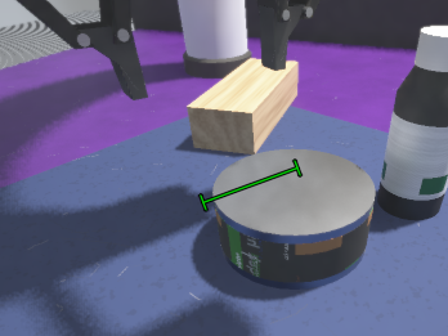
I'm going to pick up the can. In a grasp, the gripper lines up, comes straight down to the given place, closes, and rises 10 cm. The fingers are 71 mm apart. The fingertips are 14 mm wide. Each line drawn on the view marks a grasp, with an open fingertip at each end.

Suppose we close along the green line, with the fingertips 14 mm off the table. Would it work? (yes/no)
no
